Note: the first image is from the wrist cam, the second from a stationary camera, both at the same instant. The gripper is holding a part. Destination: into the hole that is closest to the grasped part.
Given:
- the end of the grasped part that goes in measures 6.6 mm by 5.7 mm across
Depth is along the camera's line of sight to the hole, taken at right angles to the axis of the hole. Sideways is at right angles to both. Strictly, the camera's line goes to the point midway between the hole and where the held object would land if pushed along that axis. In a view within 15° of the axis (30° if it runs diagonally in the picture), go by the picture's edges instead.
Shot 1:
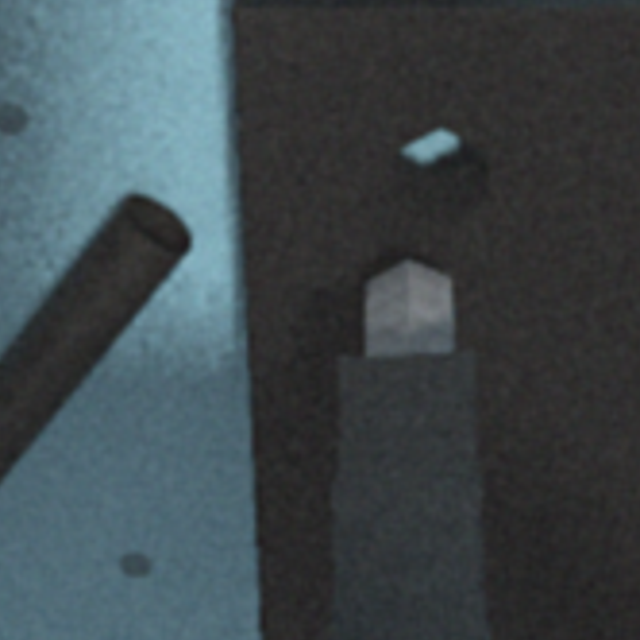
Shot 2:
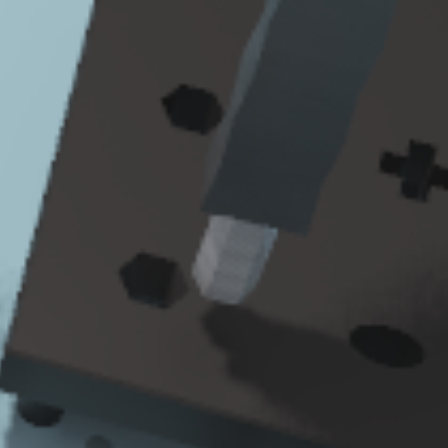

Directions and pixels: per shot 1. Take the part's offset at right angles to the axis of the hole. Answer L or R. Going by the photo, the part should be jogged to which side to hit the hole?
R

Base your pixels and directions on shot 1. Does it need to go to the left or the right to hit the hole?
right

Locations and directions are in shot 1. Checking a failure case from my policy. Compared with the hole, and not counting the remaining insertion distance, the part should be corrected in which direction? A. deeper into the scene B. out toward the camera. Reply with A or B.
B

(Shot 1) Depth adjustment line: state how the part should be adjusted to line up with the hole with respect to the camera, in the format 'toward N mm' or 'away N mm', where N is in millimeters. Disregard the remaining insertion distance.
toward 6.3 mm

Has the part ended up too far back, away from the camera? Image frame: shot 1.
Yes
